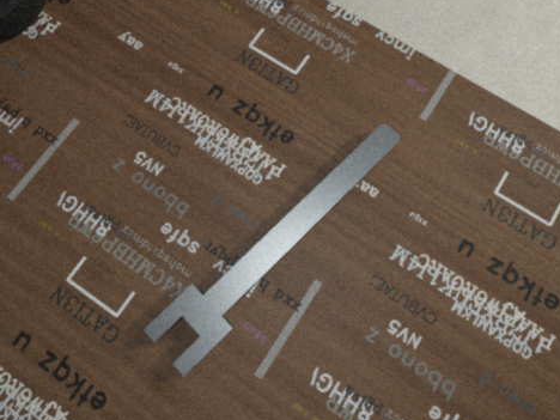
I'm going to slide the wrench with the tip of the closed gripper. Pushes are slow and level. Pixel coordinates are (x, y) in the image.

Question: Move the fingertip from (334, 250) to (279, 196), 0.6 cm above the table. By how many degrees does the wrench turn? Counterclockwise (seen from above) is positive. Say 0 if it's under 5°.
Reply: 27
